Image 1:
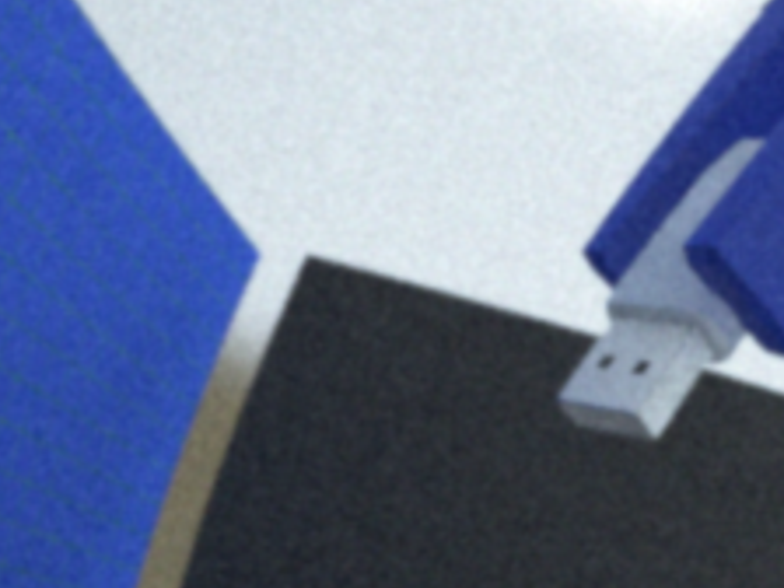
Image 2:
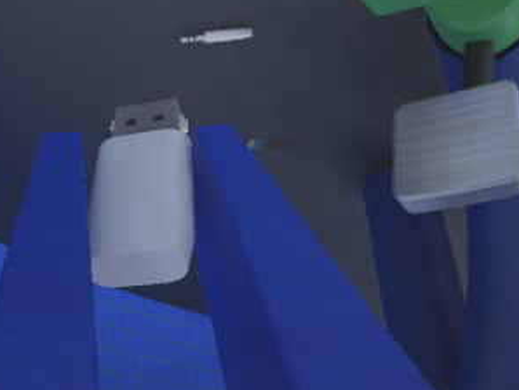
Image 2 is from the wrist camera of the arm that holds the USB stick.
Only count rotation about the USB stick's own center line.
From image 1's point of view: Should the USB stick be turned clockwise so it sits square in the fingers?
No
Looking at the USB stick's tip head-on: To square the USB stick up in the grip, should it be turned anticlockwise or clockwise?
Anticlockwise
